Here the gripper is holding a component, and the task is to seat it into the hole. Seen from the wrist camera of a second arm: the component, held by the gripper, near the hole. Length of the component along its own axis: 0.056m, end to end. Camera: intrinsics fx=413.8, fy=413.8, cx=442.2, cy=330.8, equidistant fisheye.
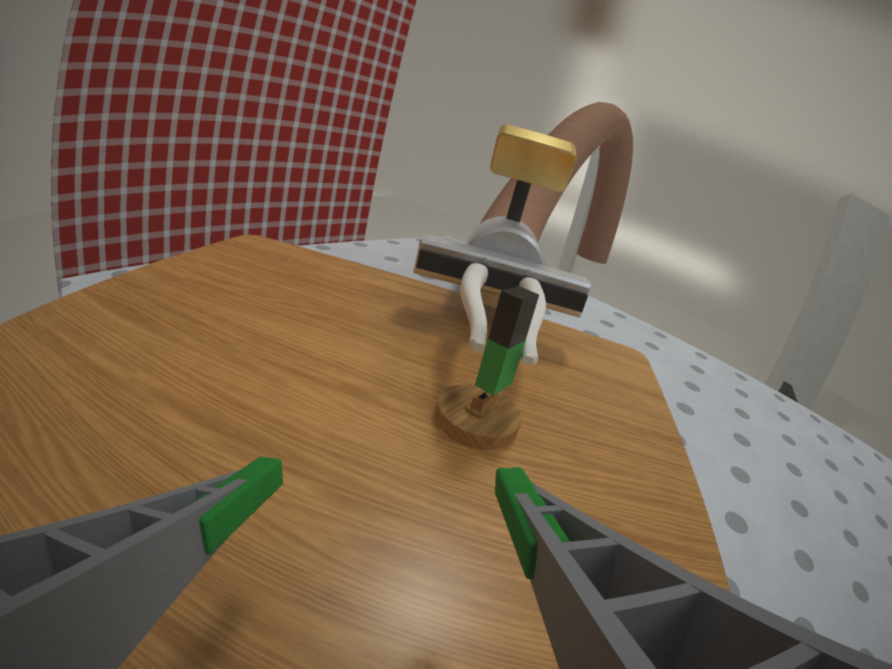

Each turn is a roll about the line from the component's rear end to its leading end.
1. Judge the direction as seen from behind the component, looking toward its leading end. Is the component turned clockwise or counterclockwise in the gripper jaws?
clockwise
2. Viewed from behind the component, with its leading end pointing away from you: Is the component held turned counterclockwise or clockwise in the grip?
clockwise
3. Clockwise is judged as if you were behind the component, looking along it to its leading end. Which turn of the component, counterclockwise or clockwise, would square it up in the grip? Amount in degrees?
31° counterclockwise
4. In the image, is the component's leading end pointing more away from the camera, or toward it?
away
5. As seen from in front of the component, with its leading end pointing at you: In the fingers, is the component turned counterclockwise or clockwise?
counterclockwise
